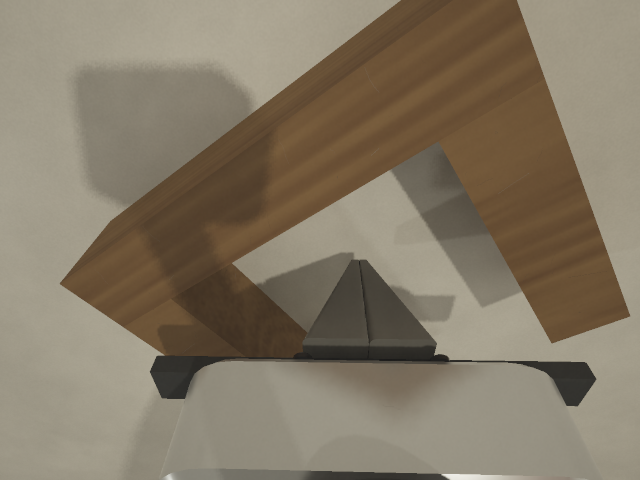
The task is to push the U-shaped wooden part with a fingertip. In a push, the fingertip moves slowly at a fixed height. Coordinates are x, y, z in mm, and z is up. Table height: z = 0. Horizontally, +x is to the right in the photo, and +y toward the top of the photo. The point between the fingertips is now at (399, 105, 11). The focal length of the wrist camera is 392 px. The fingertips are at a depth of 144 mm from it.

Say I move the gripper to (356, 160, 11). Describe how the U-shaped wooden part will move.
It slides along with almost no turn.
